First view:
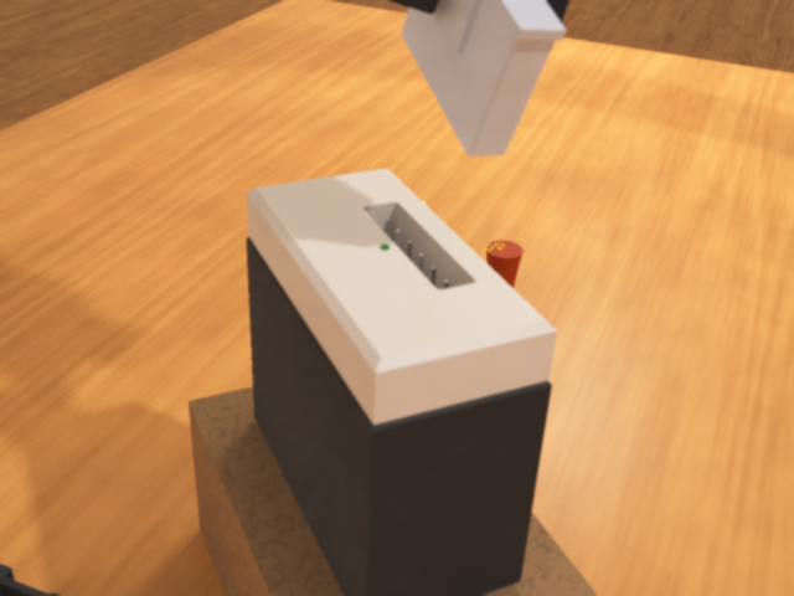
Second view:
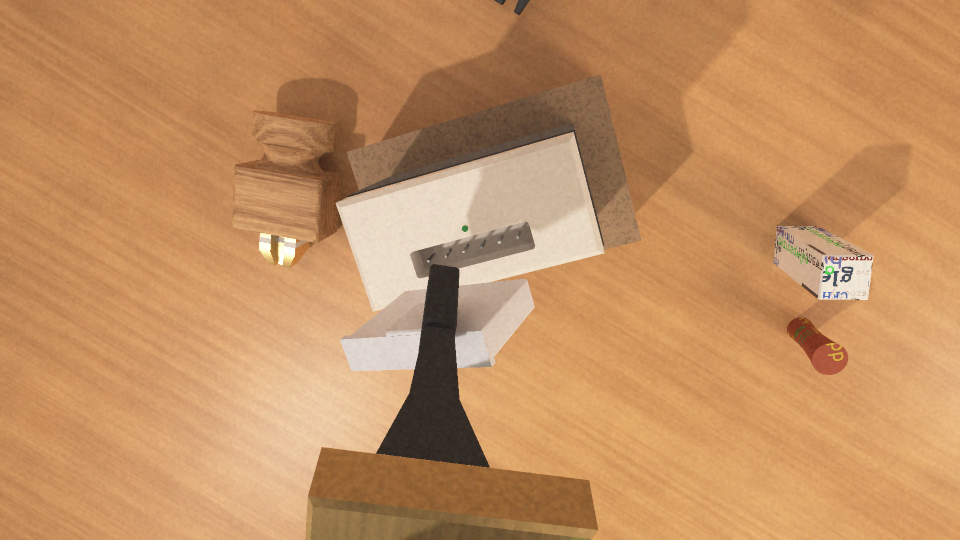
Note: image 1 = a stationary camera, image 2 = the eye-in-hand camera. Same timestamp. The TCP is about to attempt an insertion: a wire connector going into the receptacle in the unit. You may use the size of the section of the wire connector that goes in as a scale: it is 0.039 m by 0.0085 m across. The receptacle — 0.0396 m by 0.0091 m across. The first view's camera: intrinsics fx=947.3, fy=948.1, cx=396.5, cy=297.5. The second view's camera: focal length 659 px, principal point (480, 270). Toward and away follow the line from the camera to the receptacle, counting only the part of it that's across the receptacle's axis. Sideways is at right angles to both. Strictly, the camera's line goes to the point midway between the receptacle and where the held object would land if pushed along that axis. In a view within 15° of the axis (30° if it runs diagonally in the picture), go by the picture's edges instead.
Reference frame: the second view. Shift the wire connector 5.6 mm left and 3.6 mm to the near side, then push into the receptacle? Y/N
No. Tilt the wire connector's rear end 11 degrees right and 18 degrees to the near side, pivoting on its leading end. Then make that move, and push it straight in.

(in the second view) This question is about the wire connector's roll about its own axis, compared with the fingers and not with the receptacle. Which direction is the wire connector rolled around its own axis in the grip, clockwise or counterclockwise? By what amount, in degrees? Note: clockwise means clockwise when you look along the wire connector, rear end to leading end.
29 degrees counterclockwise
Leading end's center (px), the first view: (450, 92)
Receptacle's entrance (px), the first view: (415, 242)
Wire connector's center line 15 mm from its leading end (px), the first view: (473, 29)
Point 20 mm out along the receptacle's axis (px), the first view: (421, 157)
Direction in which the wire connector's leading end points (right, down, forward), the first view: [-0.25, 0.64, 0.73]
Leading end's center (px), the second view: (466, 299)
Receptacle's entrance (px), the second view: (471, 250)
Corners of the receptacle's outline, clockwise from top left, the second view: (409, 252), (528, 220), (536, 248), (417, 279)
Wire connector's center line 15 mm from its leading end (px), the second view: (440, 324)
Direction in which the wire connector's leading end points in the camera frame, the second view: [0.42, -0.39, 0.82]
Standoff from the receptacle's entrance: 32.8 mm
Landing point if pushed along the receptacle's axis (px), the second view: (481, 268)
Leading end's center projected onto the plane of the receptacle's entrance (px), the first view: (439, 234)

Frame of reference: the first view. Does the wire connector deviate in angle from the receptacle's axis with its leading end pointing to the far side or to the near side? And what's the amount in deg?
16 degrees to the far side

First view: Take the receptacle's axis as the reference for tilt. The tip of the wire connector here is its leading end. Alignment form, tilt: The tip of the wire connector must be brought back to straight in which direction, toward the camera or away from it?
The tip must be brought back 16° toward the camera.
